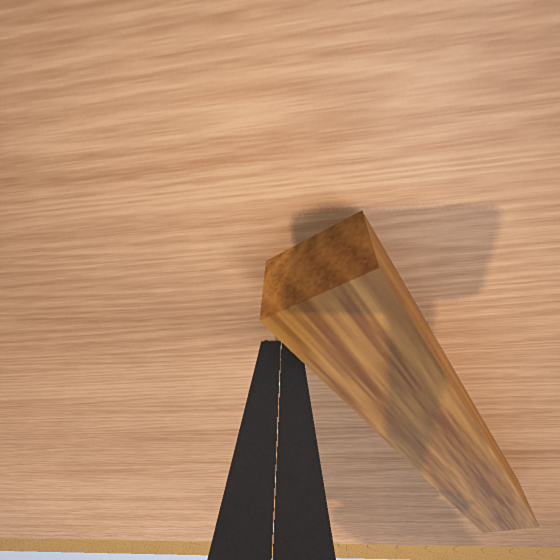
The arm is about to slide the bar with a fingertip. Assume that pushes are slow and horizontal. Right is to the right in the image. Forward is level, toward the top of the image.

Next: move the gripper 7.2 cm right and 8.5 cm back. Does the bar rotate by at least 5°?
No.
